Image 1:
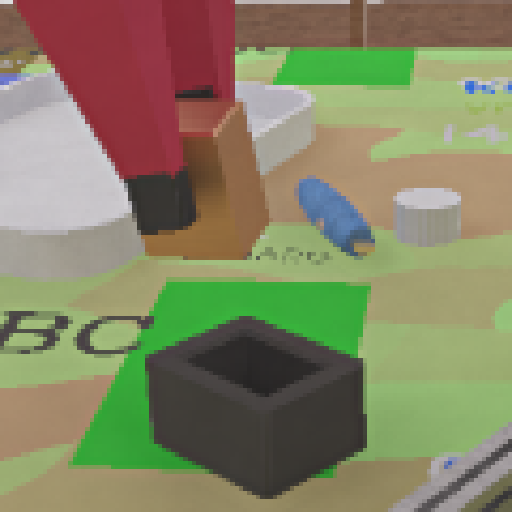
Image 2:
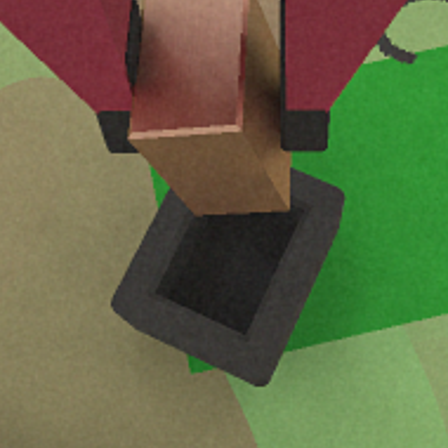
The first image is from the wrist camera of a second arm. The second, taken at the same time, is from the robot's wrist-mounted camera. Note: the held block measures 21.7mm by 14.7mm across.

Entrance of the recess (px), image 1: [254, 360]
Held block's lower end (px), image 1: [209, 241]
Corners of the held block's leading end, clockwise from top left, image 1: [178, 223], [267, 225], [242, 261], [151, 257]
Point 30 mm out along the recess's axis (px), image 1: [248, 223]
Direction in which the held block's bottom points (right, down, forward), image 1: [0.20, 0.79, 0.58]
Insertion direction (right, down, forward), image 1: [0.04, 0.89, 0.45]
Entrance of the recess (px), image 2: [229, 249]
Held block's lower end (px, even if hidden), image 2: [246, 149]
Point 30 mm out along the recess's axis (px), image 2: [216, 201]
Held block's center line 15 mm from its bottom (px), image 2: [218, 104]
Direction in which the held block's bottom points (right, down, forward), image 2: [0.23, 0.38, 0.89]
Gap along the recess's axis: 23.6 mm
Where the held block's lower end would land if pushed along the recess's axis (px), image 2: [252, 193]
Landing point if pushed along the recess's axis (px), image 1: [215, 346]
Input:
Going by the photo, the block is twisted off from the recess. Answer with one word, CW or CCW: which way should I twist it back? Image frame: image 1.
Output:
CW
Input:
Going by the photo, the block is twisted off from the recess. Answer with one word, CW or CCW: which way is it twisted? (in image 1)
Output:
CCW
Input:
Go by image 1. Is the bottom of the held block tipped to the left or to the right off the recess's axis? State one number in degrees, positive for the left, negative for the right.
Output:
-10
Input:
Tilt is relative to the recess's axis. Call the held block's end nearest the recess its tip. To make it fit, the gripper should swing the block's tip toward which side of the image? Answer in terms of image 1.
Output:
Left
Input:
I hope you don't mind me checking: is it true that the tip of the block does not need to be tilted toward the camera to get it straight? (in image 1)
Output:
No
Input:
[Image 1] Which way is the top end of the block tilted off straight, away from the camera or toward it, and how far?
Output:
Toward the camera, 9 degrees
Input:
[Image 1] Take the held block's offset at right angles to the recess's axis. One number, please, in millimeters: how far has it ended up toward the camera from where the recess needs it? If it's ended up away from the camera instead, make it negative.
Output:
-7.8 mm
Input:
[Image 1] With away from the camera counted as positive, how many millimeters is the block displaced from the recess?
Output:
7.8 mm
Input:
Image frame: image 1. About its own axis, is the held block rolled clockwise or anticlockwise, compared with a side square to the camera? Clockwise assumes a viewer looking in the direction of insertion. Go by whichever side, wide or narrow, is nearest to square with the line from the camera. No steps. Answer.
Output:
Clockwise
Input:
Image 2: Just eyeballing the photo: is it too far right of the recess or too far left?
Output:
It's too far right.
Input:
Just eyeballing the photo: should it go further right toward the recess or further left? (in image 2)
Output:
It should go further left.
